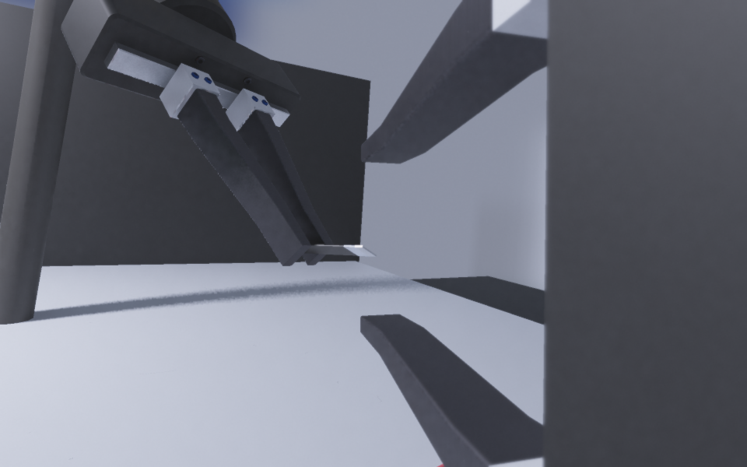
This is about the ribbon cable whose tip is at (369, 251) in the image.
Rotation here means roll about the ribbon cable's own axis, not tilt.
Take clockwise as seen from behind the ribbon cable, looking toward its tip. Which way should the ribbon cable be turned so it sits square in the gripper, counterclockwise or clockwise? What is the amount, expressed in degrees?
clockwise, 19°

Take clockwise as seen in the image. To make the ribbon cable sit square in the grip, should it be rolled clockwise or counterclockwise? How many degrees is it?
counterclockwise, 19°

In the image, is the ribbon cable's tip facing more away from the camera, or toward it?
toward
